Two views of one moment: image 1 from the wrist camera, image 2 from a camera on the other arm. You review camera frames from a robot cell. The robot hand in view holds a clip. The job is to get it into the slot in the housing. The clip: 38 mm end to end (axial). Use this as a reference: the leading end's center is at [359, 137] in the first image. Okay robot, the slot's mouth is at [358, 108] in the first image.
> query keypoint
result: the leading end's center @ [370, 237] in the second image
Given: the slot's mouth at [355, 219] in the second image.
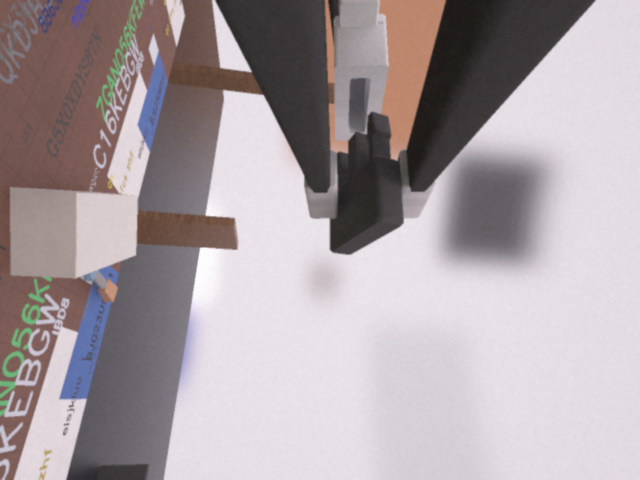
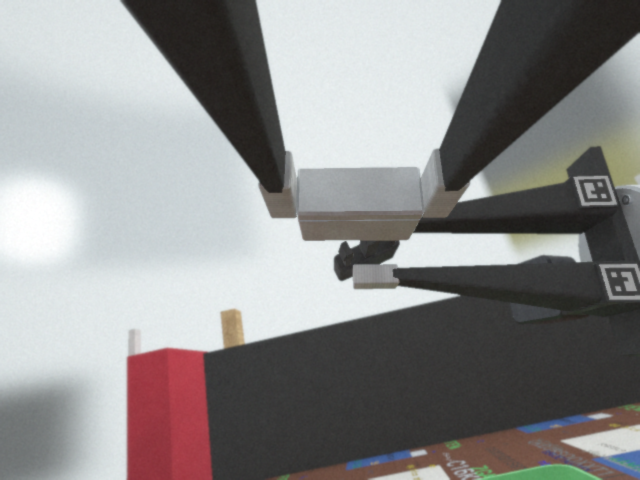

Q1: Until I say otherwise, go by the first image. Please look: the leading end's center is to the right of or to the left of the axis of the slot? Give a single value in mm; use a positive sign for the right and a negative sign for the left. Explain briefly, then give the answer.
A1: Leading end at [359, 137], slot at [358, 108]
Gap along the axis ≈ 19.2 mm
Pushed straight in, it lands at [358, 93]
Its miss has a component of 1.0 px to the right
Scale that way ≈ 2.66 px/mm
Offset = 1.0 / 2.66 = 0.4 mm
=> 0.4
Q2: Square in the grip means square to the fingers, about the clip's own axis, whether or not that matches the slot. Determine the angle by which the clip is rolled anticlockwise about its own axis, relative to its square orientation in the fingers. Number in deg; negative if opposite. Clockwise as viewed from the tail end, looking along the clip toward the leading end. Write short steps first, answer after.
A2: Across its leading end, its midline runs from [351, 135] to [368, 139]
Square in the fingers, that would run from [350, 137] to [369, 137]
So it's rolled about 25° clockwise
=> -25
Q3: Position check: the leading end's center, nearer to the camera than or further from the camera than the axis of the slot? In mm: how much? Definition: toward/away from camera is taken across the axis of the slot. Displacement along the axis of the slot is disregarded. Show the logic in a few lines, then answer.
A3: The first image: leading end at [359, 137], slot at [358, 108]
The second image: leading end at [370, 237], slot at [355, 219]
Let g be the gap along the axis, d the offset away from the first image's camera, and s the offset to the right in the first image
s ≈ 0.4 mm
In the first image it looks 9.6 mm out along the axis: 0.77 g + 0.64 d = 9.6
In the second image it looks 8.0 mm across the axis (right is positive): -1.0 d - 0.08 s = 8.0
Solving: g = 19.1 mm, d = -8.0 mm
=> 8.0 mm nearer
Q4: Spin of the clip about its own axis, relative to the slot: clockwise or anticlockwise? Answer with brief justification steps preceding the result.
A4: Across its leading end, its midline runs from [351, 135] to [368, 139]
Matched to the slot, that would run from [350, 137] to [369, 137]
So it's rolled about 25° clockwise
=> clockwise
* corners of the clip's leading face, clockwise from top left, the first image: [371, 111], [389, 116], [350, 158], [335, 155]
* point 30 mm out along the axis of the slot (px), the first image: [359, 176]
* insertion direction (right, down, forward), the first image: [0.02, -0.94, 0.33]
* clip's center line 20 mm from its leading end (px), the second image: [366, 251]
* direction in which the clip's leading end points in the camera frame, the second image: [-0.04, -0.36, -0.93]
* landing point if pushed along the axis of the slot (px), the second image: [375, 219]
